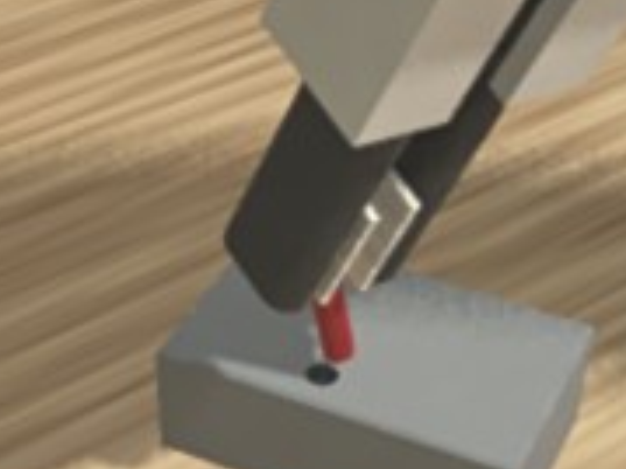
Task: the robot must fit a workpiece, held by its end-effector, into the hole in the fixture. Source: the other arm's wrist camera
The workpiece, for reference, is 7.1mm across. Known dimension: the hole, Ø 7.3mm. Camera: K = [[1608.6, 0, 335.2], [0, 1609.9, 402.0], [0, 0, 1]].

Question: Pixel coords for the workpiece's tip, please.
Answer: (339, 351)

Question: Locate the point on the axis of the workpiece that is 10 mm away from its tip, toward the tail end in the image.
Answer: (332, 317)

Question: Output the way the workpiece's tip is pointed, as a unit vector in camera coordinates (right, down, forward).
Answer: [0.15, 0.66, 0.74]

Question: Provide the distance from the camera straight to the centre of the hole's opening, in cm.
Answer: 34.4 cm

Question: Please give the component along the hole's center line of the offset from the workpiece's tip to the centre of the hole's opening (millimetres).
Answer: 7.6 mm

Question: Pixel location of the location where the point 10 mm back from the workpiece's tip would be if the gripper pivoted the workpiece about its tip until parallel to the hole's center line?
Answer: (340, 314)

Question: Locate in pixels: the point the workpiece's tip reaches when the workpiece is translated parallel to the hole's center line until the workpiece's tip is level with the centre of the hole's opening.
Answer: (337, 377)

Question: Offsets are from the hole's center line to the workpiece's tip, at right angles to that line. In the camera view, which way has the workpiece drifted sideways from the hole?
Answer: To the right

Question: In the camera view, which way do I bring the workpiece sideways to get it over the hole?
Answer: To the left

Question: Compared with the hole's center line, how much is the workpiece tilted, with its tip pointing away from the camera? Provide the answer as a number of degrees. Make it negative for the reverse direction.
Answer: +5

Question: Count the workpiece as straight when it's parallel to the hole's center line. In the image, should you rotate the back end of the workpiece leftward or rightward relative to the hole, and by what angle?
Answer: Rightward, 10°

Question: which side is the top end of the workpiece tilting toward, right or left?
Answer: left

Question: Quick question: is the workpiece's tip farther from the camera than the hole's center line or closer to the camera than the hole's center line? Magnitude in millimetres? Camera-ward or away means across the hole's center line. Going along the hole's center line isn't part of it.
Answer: closer, 0.8 mm
